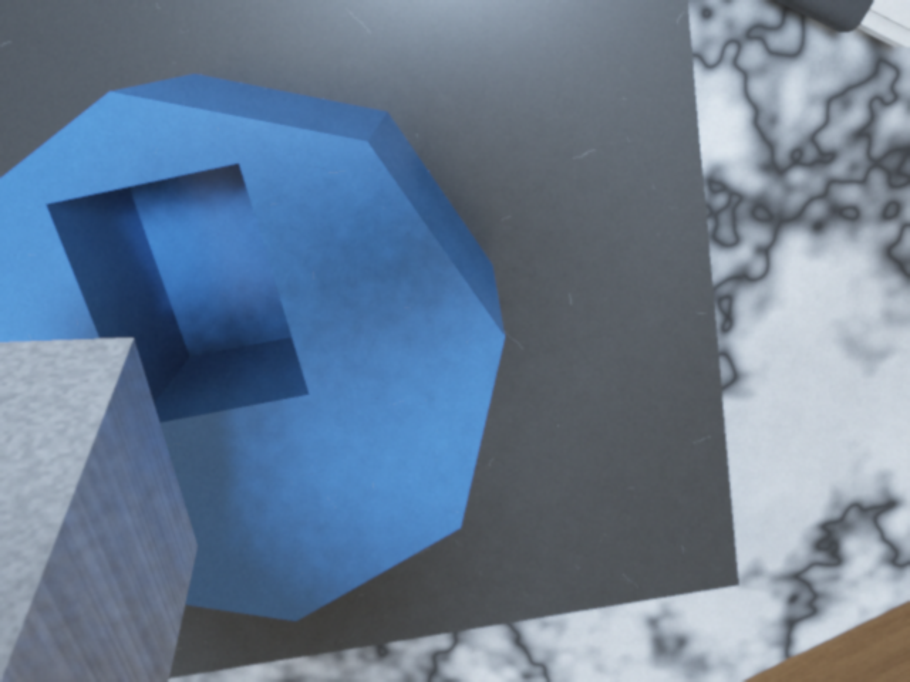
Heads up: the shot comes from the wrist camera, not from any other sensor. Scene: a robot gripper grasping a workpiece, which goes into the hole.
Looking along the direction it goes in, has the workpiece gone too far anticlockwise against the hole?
No
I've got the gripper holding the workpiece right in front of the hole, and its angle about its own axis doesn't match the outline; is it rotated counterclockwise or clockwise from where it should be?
It's rotated 11.7° clockwise from where it should be.
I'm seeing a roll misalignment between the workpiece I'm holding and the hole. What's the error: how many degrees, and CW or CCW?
11.7° CW
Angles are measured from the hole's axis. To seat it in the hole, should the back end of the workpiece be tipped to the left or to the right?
left
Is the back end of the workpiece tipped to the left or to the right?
right
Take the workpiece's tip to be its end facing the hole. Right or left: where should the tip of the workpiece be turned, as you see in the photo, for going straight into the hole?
right
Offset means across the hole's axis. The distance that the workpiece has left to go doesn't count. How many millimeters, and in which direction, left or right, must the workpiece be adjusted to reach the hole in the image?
6 mm, right
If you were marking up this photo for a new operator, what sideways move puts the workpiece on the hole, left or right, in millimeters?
Right, 6 mm
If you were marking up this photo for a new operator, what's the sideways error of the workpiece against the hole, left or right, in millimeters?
Left, 6 mm
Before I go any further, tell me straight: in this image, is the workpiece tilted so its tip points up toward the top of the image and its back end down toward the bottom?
Yes
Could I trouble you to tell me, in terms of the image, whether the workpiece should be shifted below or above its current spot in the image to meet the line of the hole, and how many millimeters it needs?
Above, 8 mm
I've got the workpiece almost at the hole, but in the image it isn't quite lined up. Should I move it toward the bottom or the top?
top
